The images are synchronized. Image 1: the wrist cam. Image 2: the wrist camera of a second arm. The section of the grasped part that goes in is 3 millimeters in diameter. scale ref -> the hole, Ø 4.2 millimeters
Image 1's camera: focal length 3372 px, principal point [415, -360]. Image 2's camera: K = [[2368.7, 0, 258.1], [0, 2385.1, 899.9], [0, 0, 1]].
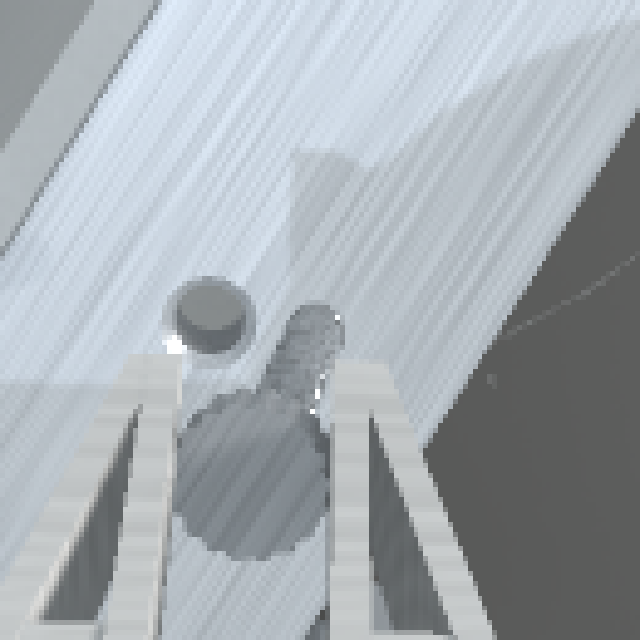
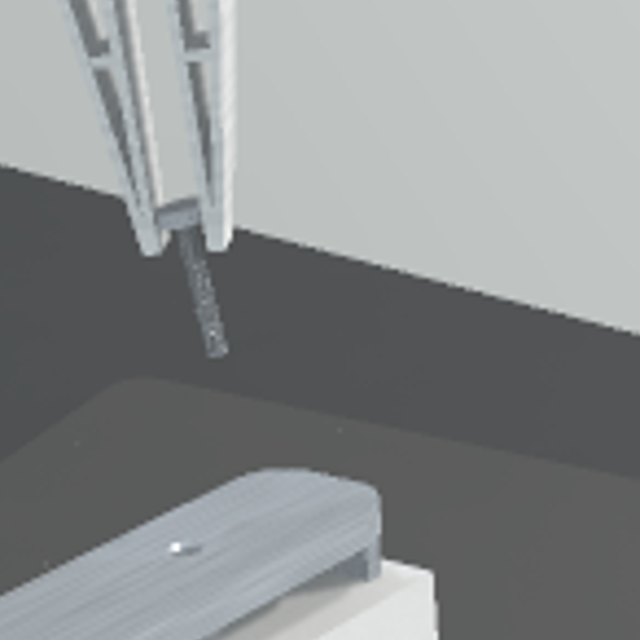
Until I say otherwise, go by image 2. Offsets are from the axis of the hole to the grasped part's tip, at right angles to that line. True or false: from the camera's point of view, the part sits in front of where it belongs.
False
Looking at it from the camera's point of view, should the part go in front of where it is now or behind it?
front
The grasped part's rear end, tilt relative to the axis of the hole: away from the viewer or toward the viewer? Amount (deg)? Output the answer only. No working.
Away, 1°
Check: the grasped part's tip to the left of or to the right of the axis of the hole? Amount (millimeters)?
Right, 8.1 mm
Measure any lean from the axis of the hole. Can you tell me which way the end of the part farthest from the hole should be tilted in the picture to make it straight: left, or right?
Right
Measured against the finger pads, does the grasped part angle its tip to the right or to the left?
Right
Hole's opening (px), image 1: [209, 323]
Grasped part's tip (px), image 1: [316, 330]
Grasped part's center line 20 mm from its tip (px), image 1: [252, 473]
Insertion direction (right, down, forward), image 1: [-0.02, -0.10, 0.99]
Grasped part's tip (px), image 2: [218, 353]
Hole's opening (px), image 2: [185, 549]
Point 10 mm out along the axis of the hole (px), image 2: [176, 483]
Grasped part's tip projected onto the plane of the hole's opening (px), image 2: [239, 526]
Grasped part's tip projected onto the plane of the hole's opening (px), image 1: [319, 192]
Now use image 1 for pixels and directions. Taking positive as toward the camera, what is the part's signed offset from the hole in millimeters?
+8.2 mm
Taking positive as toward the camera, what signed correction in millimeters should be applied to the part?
-8.2 mm
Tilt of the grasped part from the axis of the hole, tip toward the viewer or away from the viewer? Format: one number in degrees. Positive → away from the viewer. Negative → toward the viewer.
-1
